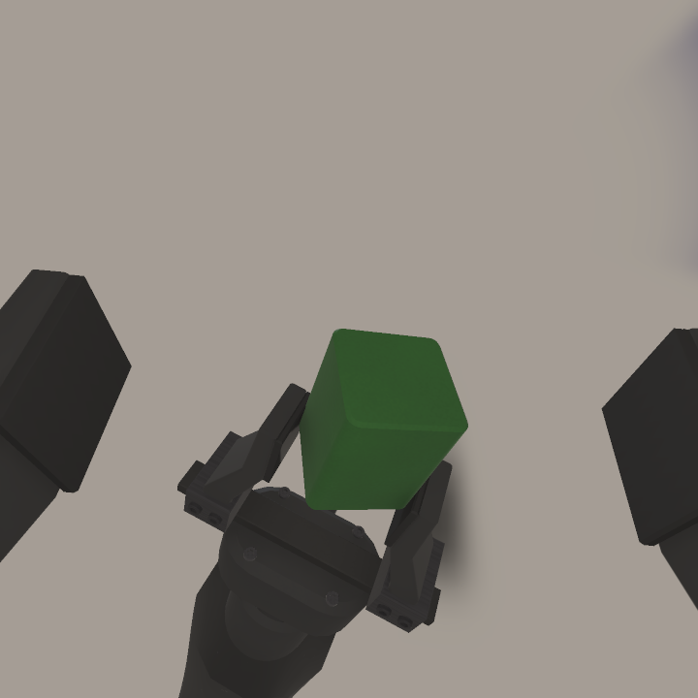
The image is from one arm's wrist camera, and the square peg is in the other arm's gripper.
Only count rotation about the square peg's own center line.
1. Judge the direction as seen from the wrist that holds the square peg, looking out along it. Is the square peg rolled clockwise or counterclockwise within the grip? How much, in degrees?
Clockwise, 30°
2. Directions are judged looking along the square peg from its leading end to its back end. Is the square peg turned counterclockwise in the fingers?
Yes
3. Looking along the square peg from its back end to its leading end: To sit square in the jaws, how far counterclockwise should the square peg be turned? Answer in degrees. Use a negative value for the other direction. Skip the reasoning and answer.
30
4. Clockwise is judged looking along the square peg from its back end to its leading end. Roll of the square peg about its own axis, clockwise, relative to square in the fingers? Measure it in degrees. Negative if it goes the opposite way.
30
